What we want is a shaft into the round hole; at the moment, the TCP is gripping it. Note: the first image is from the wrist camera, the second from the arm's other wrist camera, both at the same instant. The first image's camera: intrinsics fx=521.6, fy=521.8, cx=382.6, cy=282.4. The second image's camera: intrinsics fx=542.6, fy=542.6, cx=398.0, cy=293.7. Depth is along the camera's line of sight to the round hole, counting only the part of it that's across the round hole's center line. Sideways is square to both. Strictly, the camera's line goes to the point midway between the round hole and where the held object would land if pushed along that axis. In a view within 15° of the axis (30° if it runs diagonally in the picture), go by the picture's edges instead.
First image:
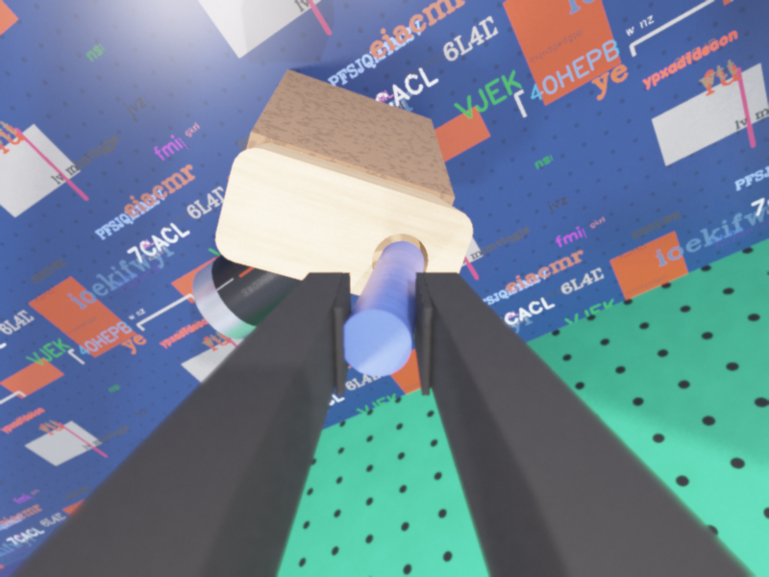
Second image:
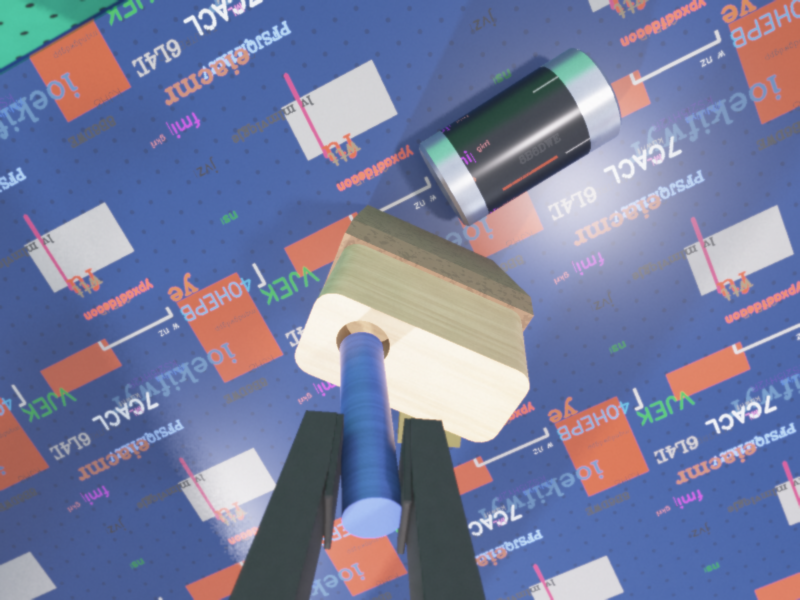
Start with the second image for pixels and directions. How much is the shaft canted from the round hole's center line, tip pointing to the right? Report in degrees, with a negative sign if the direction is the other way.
-13
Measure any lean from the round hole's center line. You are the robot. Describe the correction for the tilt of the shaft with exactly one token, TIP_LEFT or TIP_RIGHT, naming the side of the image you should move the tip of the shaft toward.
TIP_RIGHT
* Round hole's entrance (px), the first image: [400, 261]
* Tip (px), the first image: [401, 263]
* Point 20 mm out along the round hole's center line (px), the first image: [410, 278]
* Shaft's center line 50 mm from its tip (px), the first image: [384, 315]
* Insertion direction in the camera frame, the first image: [-0.12, -0.29, 0.95]
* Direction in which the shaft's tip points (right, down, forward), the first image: [0.11, -0.28, 0.95]
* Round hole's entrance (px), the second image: [362, 344]
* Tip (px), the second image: [361, 349]
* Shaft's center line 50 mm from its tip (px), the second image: [369, 463]
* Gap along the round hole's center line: 3 mm
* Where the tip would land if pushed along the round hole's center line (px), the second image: [362, 344]
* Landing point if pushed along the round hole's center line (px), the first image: [400, 260]
